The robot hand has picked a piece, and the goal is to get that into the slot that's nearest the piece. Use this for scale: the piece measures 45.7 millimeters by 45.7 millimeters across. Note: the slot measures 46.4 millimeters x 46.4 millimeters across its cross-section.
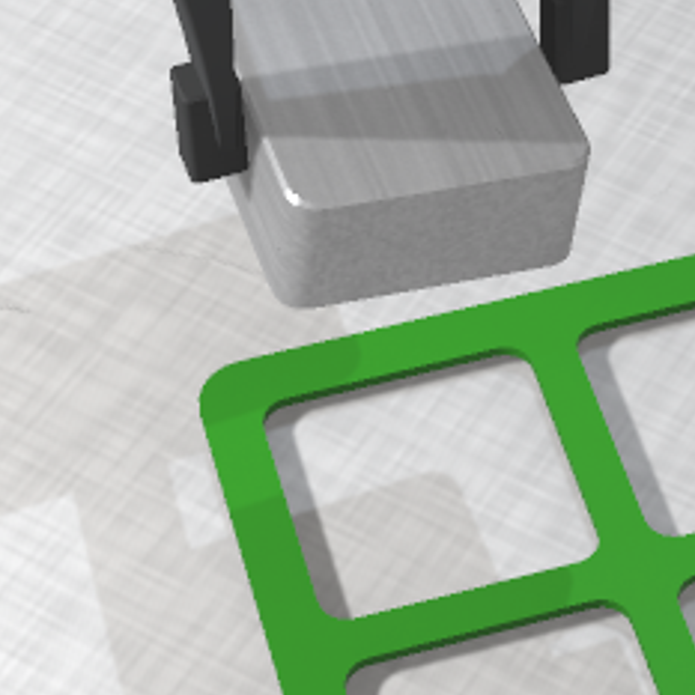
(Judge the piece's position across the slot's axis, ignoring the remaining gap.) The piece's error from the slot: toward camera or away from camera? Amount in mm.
Toward camera, 1 mm.

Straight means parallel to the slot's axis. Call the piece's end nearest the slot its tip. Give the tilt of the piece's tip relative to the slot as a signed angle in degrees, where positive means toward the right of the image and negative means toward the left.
-8°

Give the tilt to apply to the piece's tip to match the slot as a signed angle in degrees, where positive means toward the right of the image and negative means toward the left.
+8°

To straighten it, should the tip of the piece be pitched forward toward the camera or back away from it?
The tip should be pitched back away from the camera.

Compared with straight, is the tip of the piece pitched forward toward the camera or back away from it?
The tip is pitched forward toward the camera.

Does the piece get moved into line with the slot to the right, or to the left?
right

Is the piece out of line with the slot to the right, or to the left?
left

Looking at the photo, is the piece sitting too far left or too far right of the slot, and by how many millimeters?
Too far left, 5 mm

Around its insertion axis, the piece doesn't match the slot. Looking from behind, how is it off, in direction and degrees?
Counter-clockwise by 3°
